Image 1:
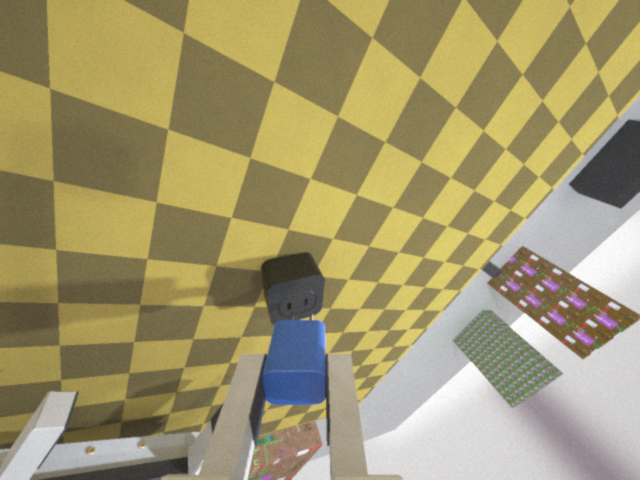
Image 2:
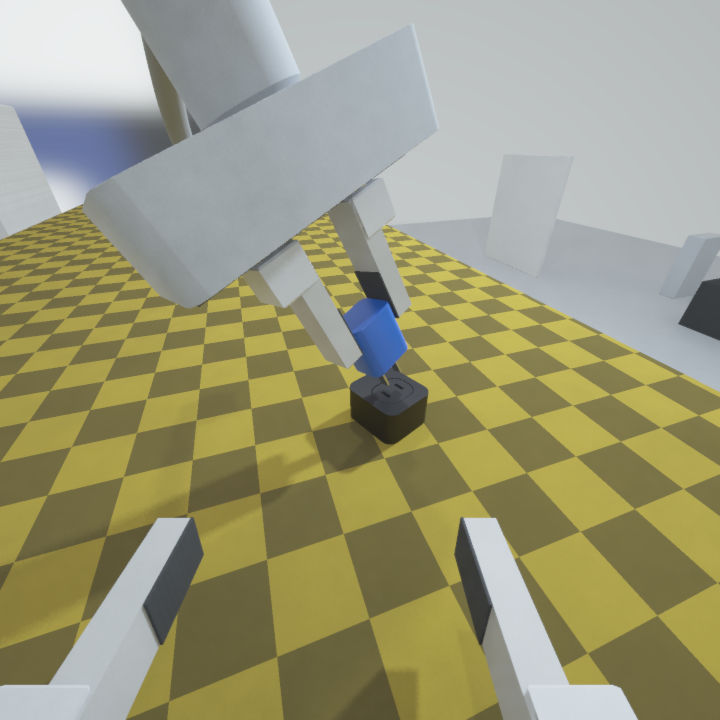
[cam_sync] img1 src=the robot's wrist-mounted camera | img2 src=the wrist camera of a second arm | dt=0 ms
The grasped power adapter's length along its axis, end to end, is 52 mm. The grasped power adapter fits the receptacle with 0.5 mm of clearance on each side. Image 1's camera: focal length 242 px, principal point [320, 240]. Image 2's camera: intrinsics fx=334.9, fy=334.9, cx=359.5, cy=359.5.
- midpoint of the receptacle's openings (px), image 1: [297, 304]
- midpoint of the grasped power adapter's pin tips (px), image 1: [301, 314]
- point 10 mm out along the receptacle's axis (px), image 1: [302, 315]
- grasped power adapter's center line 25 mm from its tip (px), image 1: [299, 344]
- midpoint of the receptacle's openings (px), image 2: [392, 390]
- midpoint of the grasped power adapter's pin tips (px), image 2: [391, 377]
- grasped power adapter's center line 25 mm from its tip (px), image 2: [377, 350]
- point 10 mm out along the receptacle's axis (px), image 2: [393, 378]
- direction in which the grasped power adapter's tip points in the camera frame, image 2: [0.41, 0.71, 0.57]
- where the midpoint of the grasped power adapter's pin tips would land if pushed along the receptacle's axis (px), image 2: [391, 389]
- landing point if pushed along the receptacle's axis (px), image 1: [297, 303]
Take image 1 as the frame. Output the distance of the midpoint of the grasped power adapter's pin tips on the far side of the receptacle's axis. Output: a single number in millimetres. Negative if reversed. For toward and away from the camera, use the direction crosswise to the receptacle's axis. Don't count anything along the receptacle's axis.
-1
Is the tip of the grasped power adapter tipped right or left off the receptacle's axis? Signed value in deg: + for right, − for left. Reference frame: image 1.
+18
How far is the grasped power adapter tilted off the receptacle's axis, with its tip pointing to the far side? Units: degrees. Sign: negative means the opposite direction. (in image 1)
+17
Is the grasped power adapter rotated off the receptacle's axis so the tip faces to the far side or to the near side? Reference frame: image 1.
far side
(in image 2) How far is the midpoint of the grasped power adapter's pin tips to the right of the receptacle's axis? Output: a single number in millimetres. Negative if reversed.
-1
